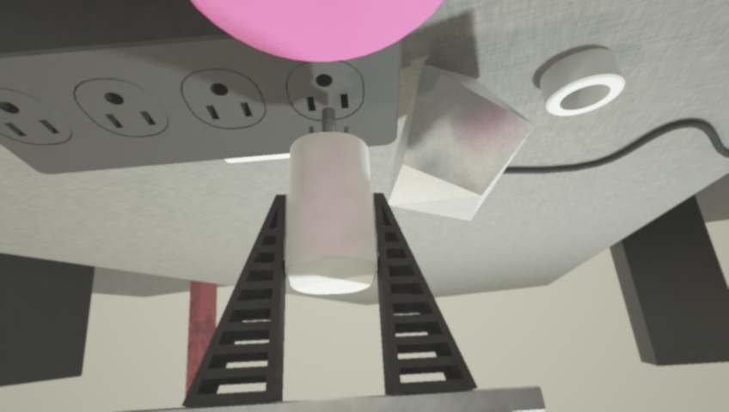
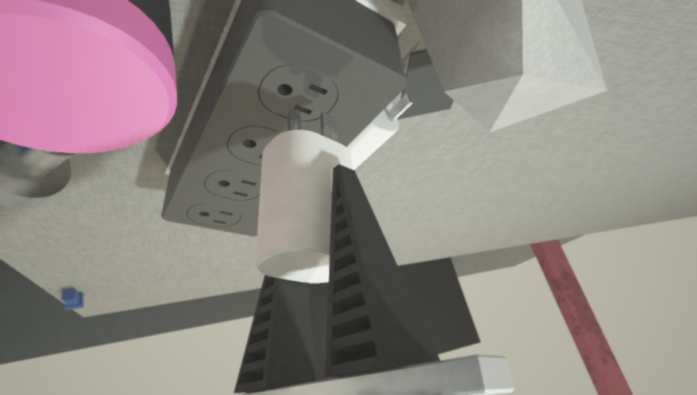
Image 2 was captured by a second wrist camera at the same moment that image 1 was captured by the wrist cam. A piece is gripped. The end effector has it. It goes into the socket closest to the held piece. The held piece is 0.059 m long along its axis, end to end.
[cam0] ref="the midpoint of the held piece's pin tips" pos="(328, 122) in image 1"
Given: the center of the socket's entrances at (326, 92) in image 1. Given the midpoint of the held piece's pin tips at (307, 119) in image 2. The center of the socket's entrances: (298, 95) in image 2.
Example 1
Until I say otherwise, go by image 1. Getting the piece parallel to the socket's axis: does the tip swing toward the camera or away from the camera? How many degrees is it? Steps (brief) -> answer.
If it were straight, the piece would be seen about 49° from end-on
It's seen about 49° from end-on
Its back end leans 49 - 49 = 0°
Final answer: 0°
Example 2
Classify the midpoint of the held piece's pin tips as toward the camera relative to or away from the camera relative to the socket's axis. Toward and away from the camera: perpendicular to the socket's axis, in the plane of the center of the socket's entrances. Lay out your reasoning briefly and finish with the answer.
Image 1: tip at (328, 122), socket at (326, 92)
Image 2: tip at (307, 119), socket at (298, 95)
Let g be the gap along the axis, d the offset away from image 1's camera, and s the offset to the right in image 1
s ≈ 0.5 mm
In image 1 it looks 10.3 mm out along the axis: 0.7 g + 0.71 d = 10.3
In image 2 it looks 3.3 mm across the axis (right is positive): 0.85 d + 0.53 s = 3.3
Solving: g = 11.1 mm, d = 3.6 mm
Final answer: away
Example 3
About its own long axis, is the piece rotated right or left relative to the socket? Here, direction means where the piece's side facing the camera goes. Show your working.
Across its tip, its midline runs from (308, 122) to (348, 122)
Matched to the socket, that would run from (309, 123) to (348, 120)
So it's rolled about 6° right
Final answer: right
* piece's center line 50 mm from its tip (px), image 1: (331, 249)
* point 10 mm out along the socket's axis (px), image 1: (327, 113)
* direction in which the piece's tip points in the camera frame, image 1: [-0.06, -0.87, 0.49]
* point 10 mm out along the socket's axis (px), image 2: (298, 114)
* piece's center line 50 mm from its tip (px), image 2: (308, 241)
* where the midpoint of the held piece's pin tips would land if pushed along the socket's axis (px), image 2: (307, 98)
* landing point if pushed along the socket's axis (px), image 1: (327, 99)
